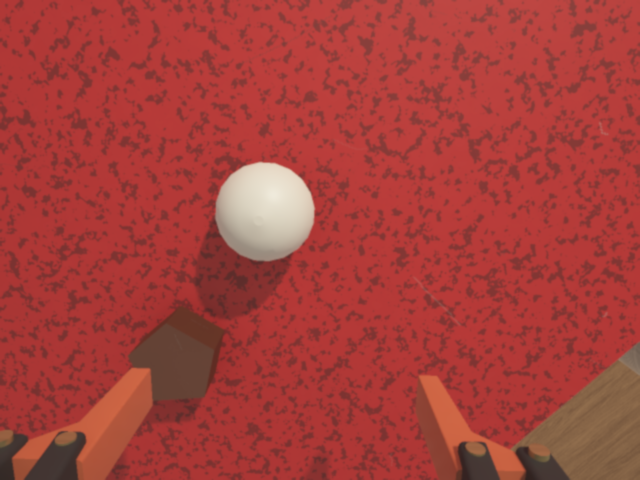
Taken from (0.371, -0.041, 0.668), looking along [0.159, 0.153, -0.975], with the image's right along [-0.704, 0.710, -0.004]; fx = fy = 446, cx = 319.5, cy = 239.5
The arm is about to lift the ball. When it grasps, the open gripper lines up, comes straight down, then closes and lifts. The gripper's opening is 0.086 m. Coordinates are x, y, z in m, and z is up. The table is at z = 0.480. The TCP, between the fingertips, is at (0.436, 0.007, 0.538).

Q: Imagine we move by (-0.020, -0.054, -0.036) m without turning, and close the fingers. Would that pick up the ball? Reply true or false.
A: true

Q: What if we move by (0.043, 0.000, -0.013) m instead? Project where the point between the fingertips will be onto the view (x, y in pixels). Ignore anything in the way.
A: (206, 445)
